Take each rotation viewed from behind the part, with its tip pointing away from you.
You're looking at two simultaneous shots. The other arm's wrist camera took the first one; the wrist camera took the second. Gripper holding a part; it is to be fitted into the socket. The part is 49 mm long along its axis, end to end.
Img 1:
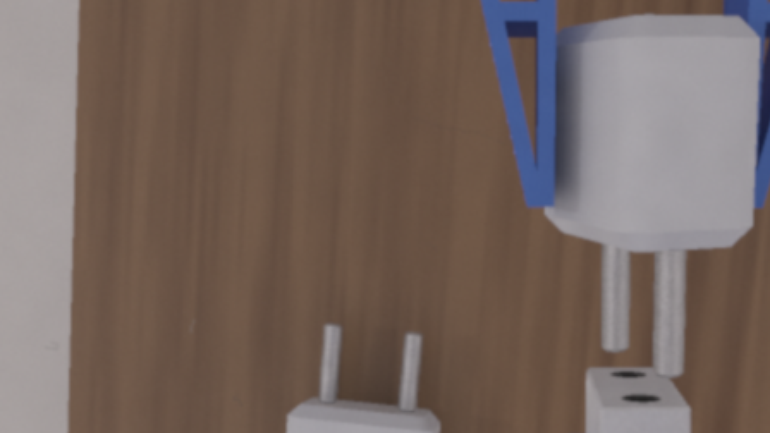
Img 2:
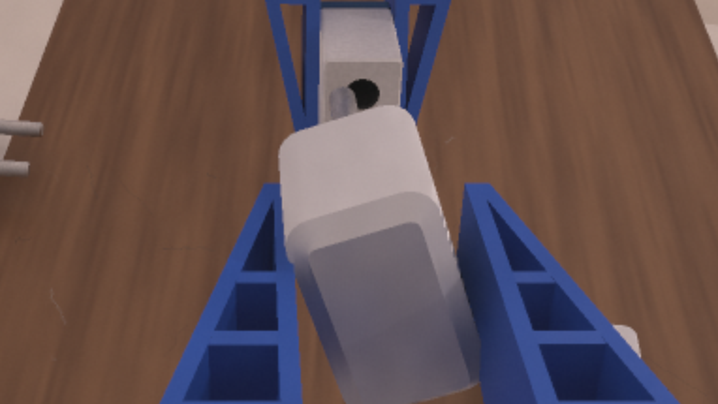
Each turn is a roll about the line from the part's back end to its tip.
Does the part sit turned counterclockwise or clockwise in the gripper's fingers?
Counterclockwise
